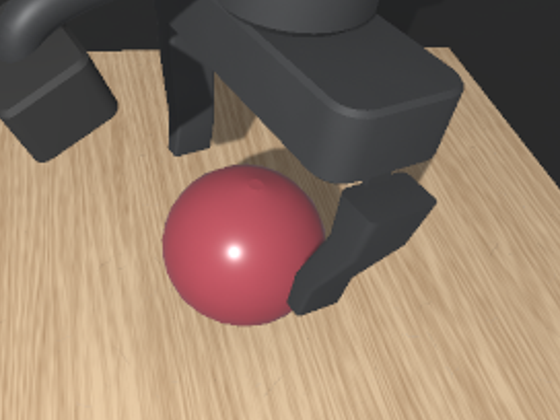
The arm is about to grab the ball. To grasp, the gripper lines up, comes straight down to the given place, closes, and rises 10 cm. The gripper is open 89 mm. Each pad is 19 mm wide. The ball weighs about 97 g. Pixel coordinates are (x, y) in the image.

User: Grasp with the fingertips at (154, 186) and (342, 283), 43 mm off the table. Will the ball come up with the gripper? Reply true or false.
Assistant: true
